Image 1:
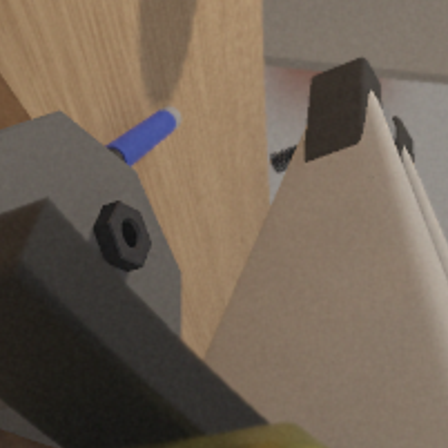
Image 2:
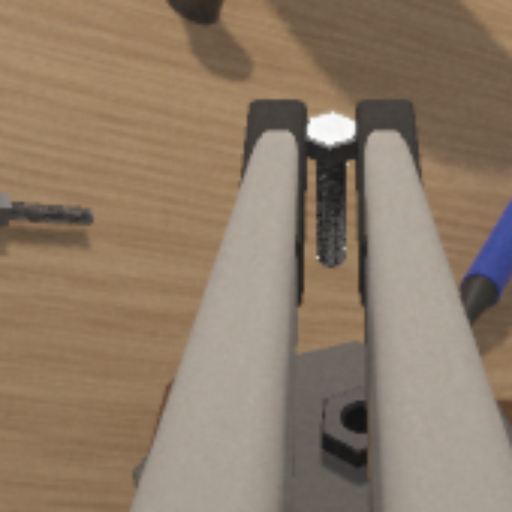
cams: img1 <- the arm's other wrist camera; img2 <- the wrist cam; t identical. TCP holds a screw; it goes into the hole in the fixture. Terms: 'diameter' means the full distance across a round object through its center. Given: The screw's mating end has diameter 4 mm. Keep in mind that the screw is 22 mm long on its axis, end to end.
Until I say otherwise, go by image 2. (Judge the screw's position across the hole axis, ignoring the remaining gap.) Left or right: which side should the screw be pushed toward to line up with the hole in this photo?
right

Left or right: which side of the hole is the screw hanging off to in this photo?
left

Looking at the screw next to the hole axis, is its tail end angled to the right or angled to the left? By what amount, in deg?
0 degrees

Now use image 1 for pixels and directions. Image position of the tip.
[274, 163]

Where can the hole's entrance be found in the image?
[132, 233]

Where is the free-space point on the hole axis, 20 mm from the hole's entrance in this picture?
[217, 206]

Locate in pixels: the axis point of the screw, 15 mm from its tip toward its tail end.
[351, 135]

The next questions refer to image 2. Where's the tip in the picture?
[331, 258]

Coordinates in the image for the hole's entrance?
[361, 417]

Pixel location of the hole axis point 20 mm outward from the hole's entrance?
[363, 332]

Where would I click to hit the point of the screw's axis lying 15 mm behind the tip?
[331, 172]

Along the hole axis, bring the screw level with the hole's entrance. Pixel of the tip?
[331, 416]

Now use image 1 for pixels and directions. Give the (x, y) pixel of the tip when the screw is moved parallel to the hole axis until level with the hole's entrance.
[118, 216]
